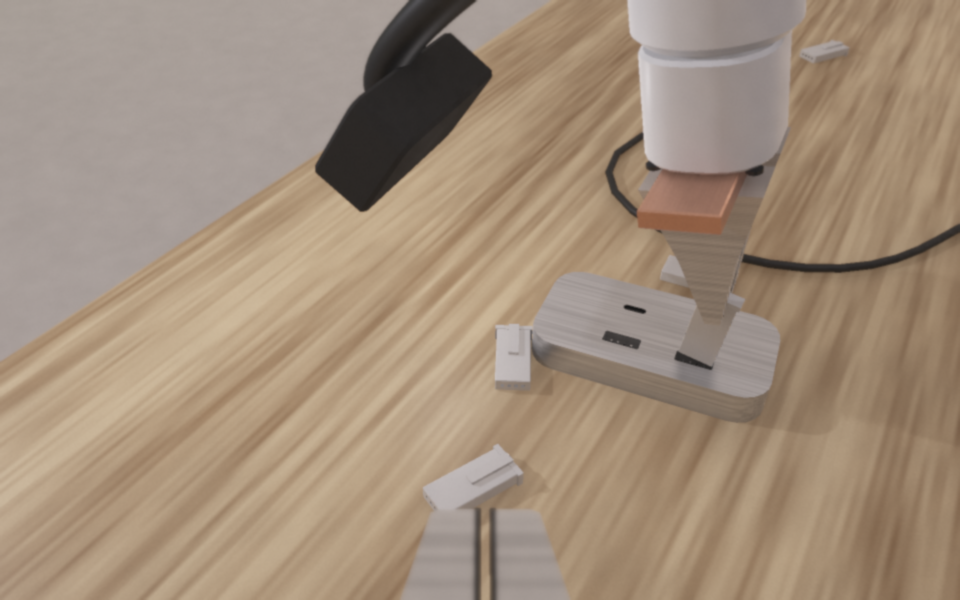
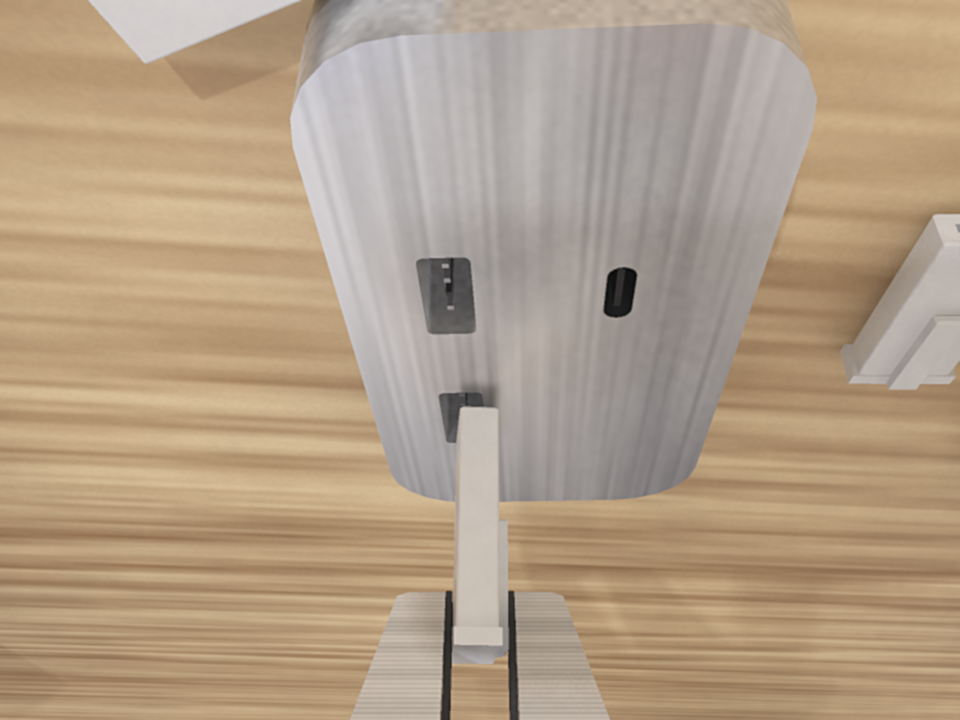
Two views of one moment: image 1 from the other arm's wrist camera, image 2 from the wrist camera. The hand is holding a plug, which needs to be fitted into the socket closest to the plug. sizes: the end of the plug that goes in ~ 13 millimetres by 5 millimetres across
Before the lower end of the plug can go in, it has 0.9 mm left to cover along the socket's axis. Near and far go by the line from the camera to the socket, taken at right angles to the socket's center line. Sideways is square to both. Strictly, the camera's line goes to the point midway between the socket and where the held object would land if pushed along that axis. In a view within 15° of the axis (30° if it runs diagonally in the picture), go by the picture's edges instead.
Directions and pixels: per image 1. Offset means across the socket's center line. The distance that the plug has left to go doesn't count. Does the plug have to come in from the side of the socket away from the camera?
Yes
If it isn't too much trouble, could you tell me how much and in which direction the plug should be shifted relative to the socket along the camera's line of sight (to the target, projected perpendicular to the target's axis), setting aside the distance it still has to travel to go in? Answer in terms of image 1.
1.7 mm toward the camera
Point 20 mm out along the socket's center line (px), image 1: (704, 318)
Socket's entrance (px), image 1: (694, 359)
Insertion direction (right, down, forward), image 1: [-0.01, 0.77, 0.64]
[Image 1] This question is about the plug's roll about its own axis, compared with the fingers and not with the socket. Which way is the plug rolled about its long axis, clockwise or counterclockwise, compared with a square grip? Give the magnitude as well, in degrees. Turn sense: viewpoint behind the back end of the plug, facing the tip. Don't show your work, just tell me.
Clockwise, 4°
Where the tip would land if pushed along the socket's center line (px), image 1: (696, 357)
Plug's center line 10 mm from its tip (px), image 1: (704, 336)
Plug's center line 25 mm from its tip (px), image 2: (474, 613)
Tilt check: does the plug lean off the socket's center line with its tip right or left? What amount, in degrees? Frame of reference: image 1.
Left, 6°
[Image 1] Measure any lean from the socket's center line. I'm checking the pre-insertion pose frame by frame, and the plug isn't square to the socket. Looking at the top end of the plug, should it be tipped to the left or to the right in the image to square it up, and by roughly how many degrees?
To the left, about 6°
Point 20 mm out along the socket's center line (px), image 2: (461, 559)
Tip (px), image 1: (696, 355)
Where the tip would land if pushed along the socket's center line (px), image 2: (476, 420)
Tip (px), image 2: (476, 425)
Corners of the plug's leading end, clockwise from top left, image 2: (460, 405), (498, 406), (491, 443), (456, 442)
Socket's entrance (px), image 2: (463, 419)
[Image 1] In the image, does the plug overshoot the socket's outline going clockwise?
Yes.
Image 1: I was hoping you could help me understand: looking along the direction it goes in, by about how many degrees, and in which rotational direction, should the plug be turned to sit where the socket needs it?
7° counterclockwise
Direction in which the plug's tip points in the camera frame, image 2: [0.01, -0.89, 0.45]
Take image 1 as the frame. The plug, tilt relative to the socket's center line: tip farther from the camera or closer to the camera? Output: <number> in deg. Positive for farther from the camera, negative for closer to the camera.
+1
